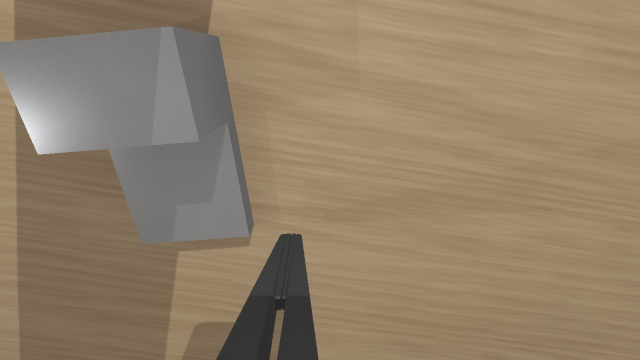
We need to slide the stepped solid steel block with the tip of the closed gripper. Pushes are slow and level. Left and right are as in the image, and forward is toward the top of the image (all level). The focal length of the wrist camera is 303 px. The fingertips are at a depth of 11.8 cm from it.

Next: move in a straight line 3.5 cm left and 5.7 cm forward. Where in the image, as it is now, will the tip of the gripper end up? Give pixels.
(174, 86)

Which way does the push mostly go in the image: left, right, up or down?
up

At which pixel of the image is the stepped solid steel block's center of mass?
(156, 122)

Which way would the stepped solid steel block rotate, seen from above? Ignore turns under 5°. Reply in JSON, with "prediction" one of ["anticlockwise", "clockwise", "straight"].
{"prediction": "anticlockwise"}

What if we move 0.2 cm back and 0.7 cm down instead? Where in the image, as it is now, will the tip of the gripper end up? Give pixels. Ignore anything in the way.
(292, 234)

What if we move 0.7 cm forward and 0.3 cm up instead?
(290, 227)

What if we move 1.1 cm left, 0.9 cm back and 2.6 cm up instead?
(250, 309)

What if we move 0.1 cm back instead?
(291, 240)

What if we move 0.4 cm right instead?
(301, 238)
